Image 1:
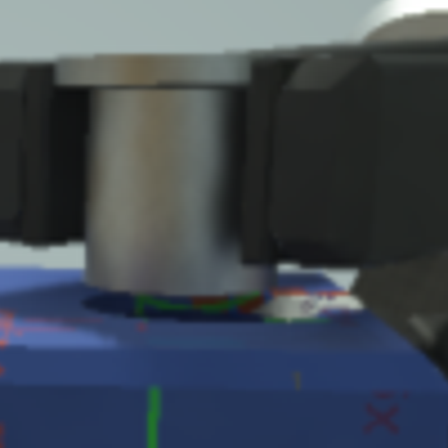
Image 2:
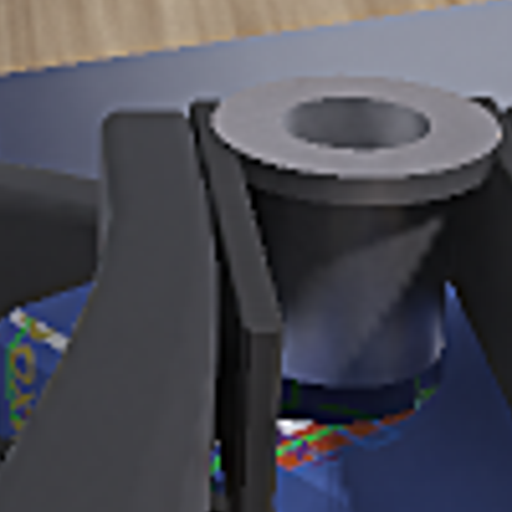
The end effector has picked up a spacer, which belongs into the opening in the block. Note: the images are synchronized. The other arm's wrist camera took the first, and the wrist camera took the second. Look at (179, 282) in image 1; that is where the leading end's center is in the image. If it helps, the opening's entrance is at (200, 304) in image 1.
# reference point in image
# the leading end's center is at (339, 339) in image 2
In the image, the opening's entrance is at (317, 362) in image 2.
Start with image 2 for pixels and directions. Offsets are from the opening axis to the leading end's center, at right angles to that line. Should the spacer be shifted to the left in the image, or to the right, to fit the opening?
It should be shifted to the left.
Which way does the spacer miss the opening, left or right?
right
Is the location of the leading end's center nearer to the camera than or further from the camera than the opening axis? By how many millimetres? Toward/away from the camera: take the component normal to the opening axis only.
further, 0.8 mm
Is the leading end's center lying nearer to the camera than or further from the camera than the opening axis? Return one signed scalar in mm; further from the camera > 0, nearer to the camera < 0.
0.8
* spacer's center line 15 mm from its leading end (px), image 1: (189, 79)
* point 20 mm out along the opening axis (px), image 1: (214, 31)
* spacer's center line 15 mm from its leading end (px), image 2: (353, 146)
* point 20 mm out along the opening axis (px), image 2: (333, 102)
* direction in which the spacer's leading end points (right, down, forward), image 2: [0.02, 0.89, 0.45]
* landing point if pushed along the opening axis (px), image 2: (338, 358)
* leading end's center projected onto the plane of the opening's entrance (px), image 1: (178, 303)
